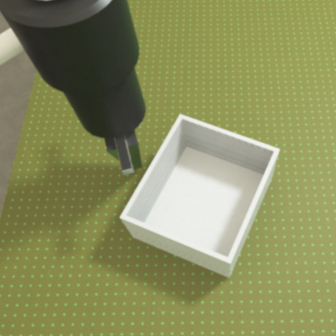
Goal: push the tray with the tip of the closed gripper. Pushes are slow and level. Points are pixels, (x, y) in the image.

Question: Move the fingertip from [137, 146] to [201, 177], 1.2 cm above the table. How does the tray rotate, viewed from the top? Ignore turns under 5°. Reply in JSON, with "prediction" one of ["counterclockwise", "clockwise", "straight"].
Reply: {"prediction": "clockwise"}
